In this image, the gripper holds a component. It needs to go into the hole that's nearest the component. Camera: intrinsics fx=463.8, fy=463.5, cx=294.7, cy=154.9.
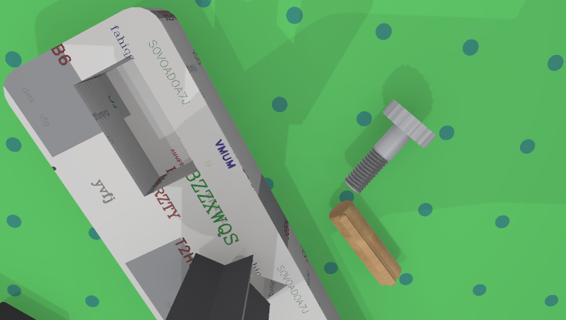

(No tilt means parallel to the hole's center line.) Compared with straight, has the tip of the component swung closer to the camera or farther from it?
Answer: farther

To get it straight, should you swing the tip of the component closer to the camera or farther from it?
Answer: closer

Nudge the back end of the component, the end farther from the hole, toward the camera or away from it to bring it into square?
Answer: Away from it

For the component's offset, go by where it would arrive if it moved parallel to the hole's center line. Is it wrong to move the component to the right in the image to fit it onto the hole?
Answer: No

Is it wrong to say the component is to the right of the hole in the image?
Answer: Yes

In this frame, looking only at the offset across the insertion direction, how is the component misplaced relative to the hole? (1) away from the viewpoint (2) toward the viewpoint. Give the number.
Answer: 2

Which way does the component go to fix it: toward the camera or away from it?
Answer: Away from the camera, 1.9 mm.

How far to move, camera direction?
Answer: 1.9 mm away from the camera.

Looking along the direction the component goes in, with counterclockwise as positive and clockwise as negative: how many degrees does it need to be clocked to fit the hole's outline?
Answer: 28°
